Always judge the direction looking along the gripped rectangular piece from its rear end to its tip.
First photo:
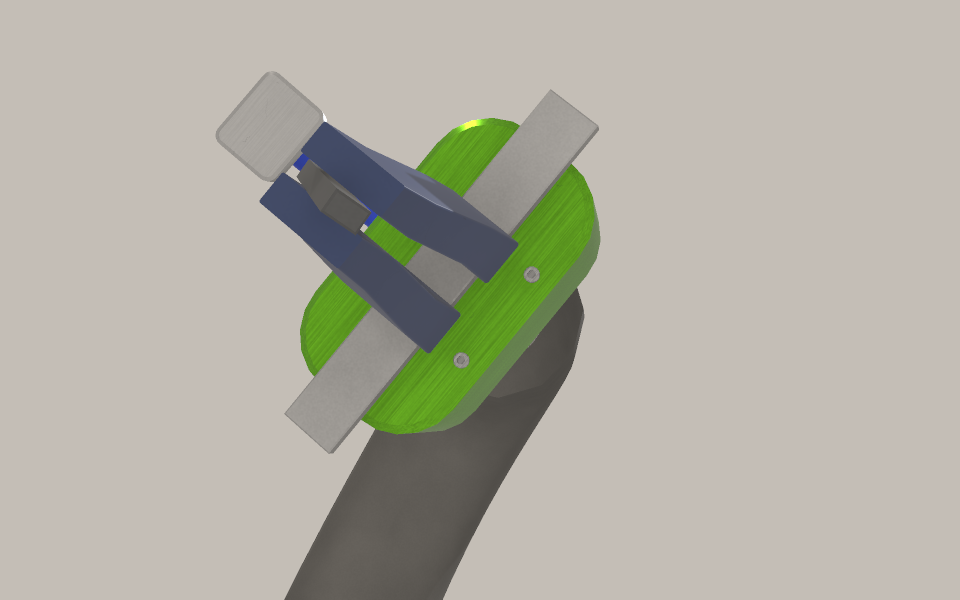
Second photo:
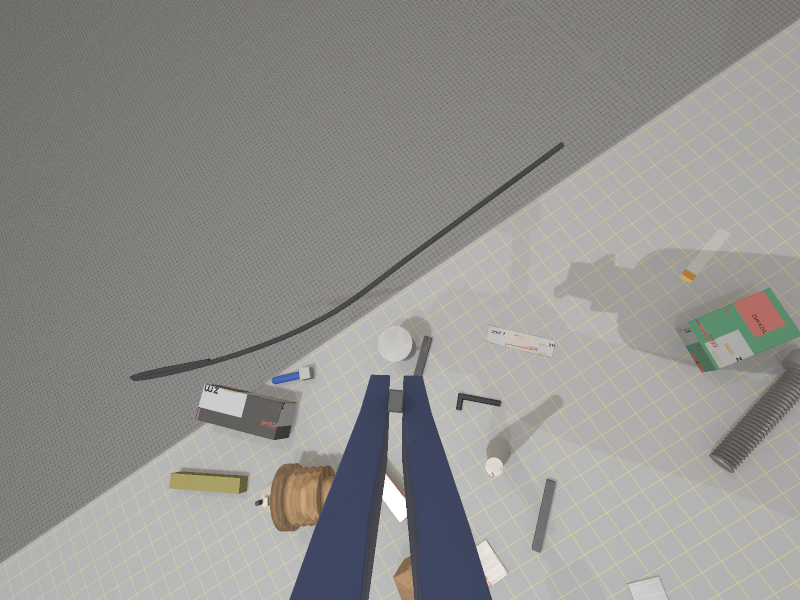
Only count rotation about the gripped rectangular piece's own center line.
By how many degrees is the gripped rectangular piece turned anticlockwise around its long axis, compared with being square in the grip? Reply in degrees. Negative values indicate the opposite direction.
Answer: -4.2
